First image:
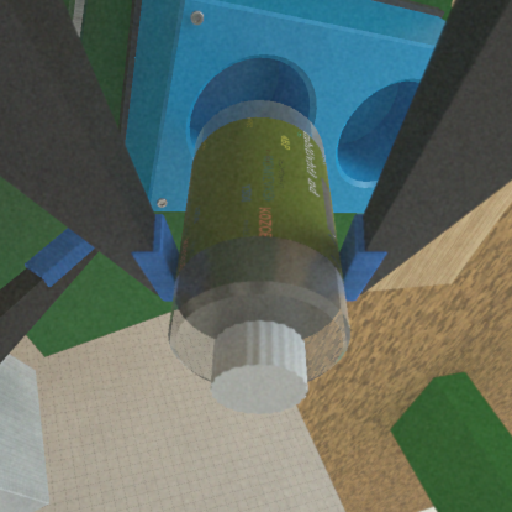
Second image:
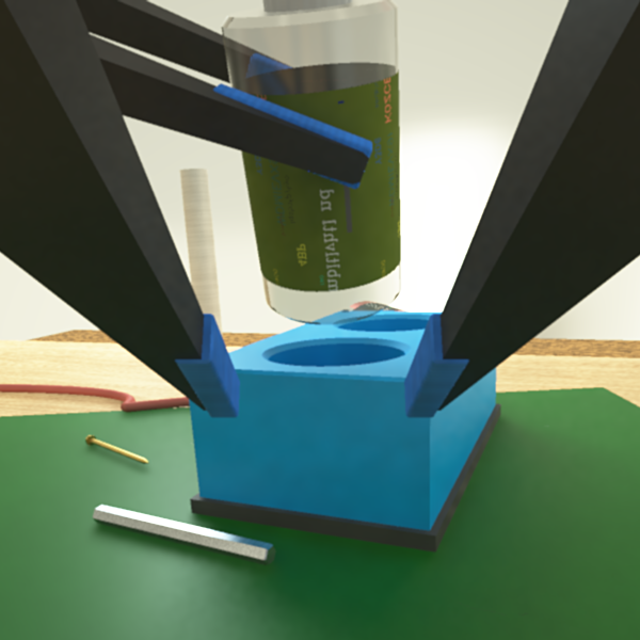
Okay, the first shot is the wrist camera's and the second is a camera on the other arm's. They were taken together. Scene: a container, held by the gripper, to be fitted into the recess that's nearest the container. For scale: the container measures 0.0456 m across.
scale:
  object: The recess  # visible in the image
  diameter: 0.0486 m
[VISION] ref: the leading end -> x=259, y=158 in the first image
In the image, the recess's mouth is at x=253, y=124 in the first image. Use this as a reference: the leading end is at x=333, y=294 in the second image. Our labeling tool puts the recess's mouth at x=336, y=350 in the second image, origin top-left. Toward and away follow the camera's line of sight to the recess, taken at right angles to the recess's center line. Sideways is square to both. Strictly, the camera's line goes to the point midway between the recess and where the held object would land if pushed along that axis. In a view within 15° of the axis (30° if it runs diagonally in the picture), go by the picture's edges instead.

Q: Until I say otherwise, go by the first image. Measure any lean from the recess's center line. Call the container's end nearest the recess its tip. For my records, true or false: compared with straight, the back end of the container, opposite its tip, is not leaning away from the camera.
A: True

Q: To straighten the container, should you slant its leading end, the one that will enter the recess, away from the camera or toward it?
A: toward

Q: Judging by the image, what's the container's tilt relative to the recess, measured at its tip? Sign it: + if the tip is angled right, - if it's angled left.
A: 18°

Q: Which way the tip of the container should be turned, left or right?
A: It should be turned to the left.

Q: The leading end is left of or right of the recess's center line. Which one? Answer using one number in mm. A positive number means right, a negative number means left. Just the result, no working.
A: -4.7

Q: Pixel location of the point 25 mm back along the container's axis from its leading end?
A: x=259, y=203

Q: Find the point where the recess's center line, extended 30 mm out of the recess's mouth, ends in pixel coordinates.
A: x=283, y=170

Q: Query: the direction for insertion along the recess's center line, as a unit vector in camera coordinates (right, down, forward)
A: [-0.35, -0.72, 0.60]

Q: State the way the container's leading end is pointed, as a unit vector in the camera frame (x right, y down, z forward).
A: [0.00, -0.76, 0.65]

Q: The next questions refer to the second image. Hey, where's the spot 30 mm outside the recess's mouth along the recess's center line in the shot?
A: x=332, y=263

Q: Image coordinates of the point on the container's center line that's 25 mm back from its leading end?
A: x=327, y=221

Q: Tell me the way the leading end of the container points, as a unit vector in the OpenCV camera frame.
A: [0.09, 0.80, 0.60]

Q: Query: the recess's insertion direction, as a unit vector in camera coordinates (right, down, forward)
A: [0.05, 0.96, 0.28]

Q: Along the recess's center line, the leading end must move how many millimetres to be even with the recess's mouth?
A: 20.1 mm

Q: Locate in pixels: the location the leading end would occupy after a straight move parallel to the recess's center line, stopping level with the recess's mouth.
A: x=336, y=353

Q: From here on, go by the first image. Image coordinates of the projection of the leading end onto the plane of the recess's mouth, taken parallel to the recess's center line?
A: x=240, y=128
